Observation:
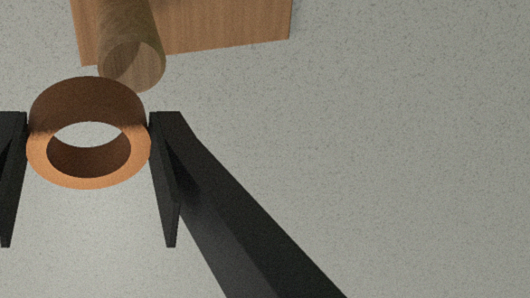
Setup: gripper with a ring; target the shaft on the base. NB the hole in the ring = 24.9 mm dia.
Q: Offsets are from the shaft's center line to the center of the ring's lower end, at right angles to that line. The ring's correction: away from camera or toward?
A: Toward the camera.

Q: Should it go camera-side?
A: Yes.

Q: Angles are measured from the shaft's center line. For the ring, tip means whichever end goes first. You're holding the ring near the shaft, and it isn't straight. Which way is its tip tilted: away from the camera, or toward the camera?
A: toward

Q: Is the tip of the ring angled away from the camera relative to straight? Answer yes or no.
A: no

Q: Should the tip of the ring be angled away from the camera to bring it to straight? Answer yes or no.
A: yes

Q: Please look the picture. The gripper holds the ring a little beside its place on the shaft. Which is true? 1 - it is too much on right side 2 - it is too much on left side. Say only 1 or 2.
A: 2

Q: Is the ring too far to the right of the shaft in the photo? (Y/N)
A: N
